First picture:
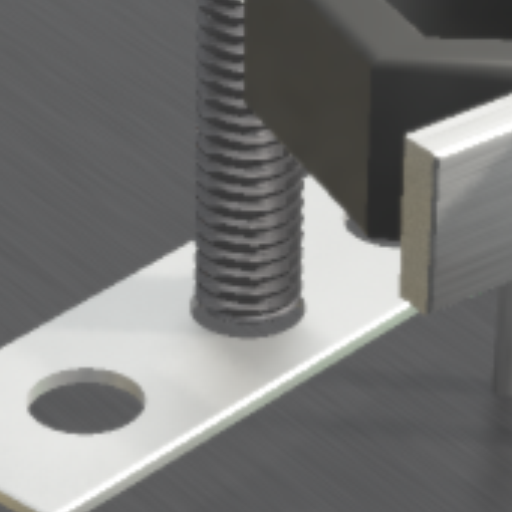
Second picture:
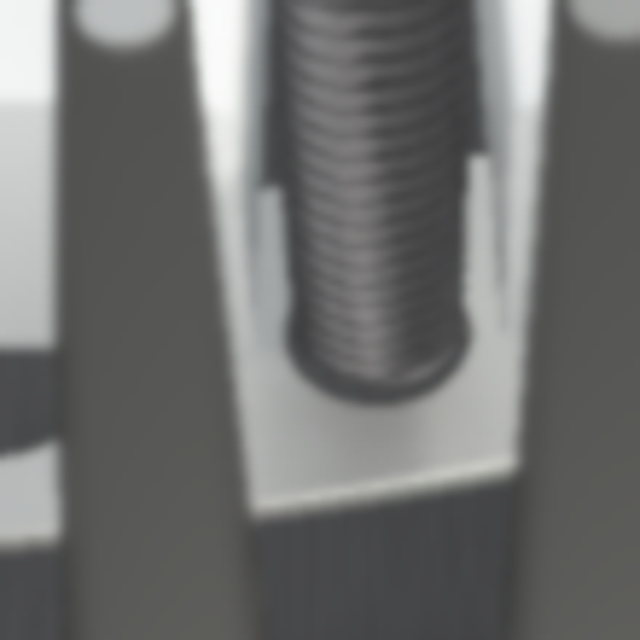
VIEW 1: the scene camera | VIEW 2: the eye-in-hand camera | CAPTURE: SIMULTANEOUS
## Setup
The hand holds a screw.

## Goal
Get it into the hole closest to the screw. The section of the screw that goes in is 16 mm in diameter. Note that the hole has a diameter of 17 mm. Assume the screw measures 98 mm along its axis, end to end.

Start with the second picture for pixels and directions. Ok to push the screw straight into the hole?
Yes. It's lined up and straight, so slide it straight in.
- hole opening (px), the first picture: [247, 306]
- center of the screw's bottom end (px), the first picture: [247, 297]
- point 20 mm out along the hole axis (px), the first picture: [248, 189]
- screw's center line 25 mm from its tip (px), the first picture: [249, 148]
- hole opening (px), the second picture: [377, 330]
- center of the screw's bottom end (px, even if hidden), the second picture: [377, 320]
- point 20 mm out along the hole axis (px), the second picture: [375, 199]
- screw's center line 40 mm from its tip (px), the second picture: [372, 28]
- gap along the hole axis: 2 mm
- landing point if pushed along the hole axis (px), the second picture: [377, 331]
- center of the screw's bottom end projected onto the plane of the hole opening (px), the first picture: [247, 307]
